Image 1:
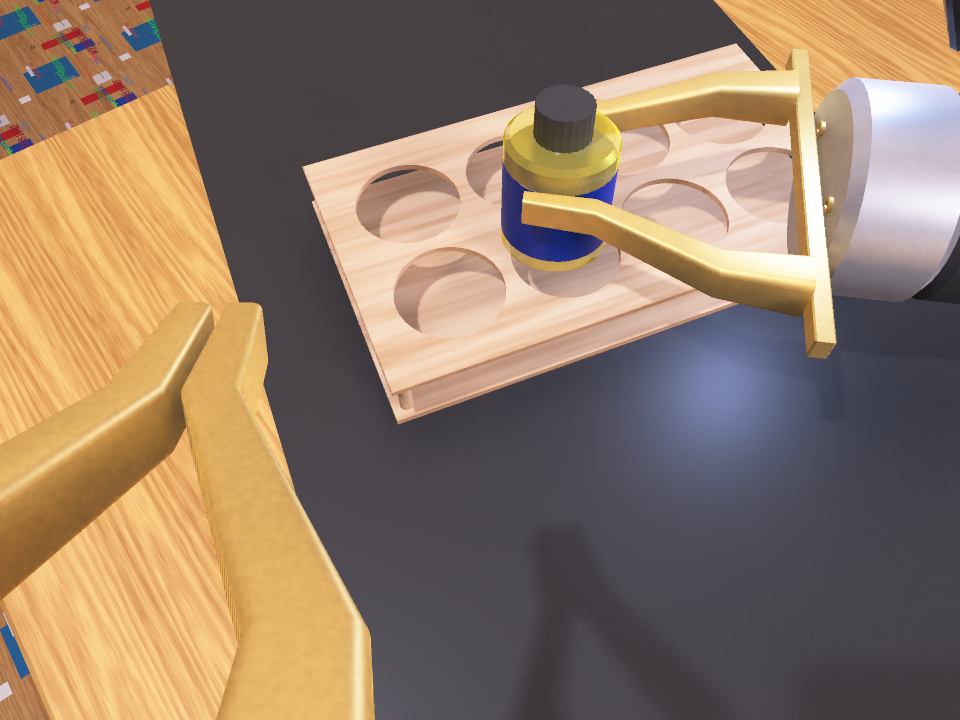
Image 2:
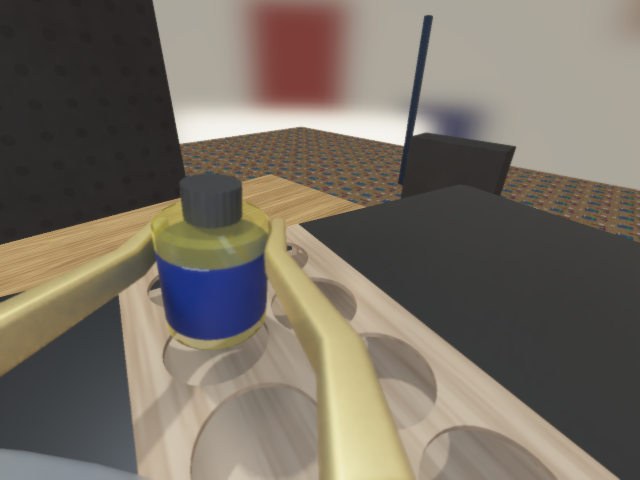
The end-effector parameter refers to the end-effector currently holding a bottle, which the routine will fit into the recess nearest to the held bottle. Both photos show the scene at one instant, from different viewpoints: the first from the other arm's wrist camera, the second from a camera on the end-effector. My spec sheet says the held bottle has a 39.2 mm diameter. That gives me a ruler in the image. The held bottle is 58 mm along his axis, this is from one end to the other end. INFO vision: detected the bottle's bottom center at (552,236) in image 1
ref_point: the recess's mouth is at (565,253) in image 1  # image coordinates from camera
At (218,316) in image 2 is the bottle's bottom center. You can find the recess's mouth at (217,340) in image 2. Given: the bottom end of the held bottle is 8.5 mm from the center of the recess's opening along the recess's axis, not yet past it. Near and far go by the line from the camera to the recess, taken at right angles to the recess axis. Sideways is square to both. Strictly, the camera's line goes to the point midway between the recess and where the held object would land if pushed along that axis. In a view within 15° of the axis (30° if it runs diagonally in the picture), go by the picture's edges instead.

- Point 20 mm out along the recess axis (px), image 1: (569,217)
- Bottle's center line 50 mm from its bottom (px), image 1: (563,125)
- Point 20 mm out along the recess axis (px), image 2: (210,303)
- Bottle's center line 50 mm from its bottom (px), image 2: (212,206)
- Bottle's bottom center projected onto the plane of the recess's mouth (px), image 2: (221,331)
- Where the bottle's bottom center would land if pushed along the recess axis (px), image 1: (551,251)
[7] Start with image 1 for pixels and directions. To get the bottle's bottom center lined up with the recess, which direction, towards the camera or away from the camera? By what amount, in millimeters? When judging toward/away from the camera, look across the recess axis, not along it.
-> Towards, 0.2 mm
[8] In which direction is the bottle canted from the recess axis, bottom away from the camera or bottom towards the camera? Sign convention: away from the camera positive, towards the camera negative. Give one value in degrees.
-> -5
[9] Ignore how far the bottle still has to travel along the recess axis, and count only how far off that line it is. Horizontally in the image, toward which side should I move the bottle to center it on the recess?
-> The right.
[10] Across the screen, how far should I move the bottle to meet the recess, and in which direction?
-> 5.4 mm to the right
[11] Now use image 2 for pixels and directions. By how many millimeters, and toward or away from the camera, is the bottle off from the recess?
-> 5.0 mm away from the camera.
